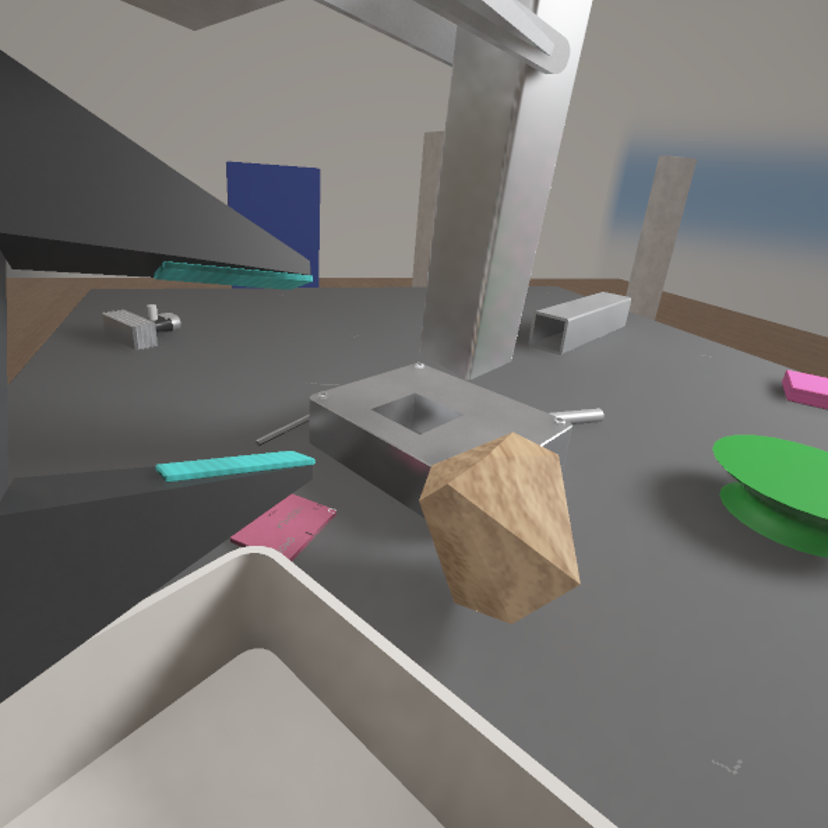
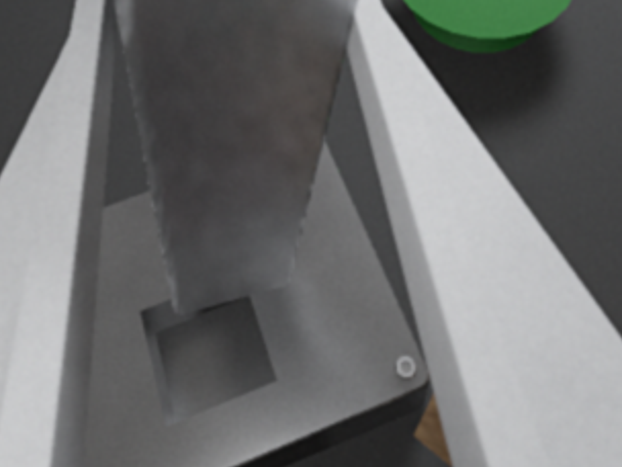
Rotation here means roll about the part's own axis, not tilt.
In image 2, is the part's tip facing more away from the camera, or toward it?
Away

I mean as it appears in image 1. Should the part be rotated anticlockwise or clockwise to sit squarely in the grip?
Clockwise

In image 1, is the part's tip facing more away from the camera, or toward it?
Away
